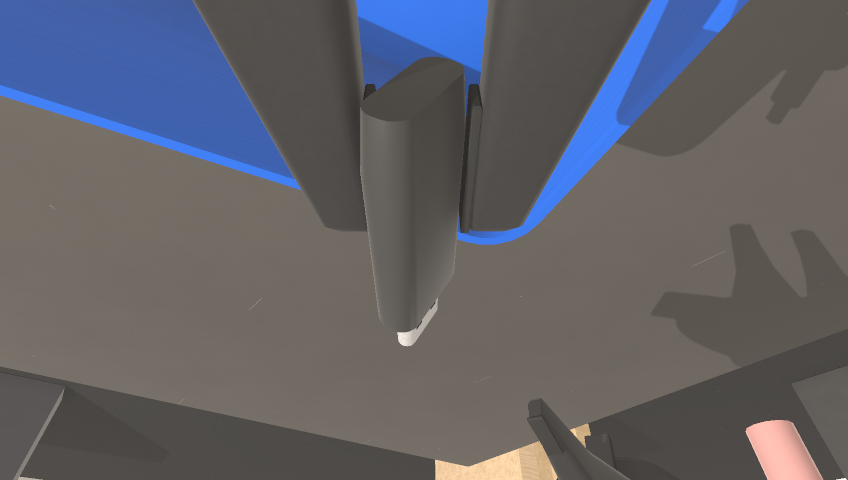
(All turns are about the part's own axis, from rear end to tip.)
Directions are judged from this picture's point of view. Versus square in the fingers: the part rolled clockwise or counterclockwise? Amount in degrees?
Clockwise, 31.0°

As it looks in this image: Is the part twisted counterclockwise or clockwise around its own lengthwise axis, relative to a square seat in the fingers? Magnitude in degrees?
Clockwise, 31.0°

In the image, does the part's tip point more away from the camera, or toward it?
Away

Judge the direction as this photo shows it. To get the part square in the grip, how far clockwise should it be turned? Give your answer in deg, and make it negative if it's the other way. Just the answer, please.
-31.0

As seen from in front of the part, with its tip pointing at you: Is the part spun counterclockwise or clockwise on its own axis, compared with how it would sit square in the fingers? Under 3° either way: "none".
Counterclockwise
